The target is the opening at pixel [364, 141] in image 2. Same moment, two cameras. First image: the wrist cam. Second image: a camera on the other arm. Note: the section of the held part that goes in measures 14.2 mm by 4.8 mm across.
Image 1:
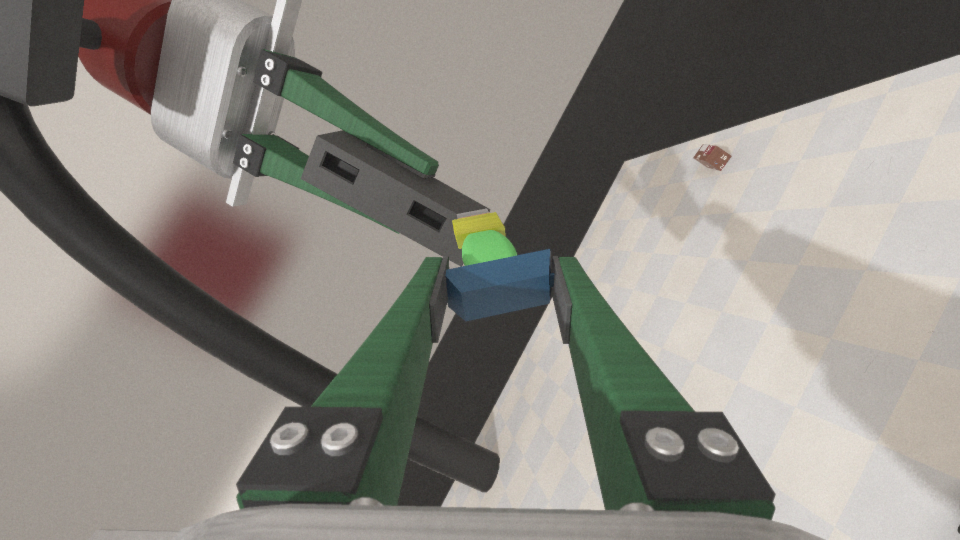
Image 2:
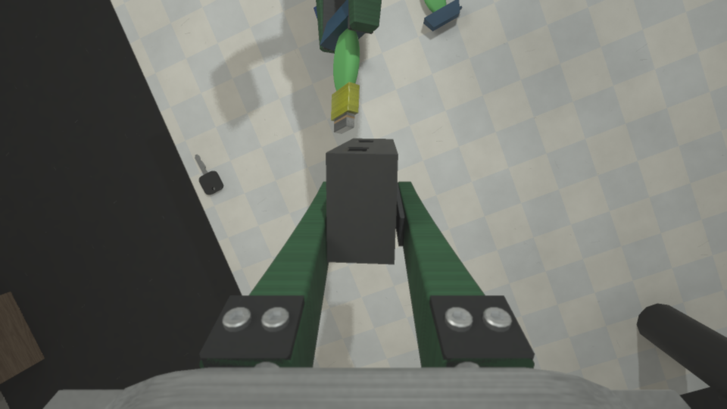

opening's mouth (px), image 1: (426, 216)
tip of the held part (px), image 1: (472, 215)
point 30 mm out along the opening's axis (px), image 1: (410, 235)
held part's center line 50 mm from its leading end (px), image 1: (495, 271)
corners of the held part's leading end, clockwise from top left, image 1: (457, 213), (486, 208), (487, 217), (458, 222)
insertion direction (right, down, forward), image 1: [0.10, -0.36, 0.93]
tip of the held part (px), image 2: (343, 130)
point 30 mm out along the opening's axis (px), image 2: (365, 76)
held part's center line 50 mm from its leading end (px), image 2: (346, 42)
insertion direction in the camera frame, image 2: [-0.01, 0.97, 0.23]
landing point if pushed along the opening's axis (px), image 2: (343, 138)
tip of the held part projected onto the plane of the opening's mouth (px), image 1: (473, 213)
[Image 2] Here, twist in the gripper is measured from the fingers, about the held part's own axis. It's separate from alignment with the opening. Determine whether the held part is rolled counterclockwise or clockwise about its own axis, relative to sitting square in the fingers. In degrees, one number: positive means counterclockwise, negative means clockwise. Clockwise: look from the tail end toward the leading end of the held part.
6
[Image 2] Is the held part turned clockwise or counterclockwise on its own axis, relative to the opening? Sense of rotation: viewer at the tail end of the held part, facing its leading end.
counterclockwise
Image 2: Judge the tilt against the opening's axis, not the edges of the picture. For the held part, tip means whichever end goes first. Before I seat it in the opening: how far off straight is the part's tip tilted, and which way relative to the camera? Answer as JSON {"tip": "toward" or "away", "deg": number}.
{"tip": "toward", "deg": 19}
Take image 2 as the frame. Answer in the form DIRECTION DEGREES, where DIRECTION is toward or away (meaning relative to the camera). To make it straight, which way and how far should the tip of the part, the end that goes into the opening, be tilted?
away 19
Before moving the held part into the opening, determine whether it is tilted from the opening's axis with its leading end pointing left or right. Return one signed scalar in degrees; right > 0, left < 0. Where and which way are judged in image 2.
-2
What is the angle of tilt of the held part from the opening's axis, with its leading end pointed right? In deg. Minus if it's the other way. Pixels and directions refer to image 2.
-2
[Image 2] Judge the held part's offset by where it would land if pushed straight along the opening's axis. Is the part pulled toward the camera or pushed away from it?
pushed
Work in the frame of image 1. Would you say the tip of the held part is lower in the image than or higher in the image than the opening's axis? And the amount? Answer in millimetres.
higher, 2.2 mm
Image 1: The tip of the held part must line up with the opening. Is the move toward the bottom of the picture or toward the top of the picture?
down
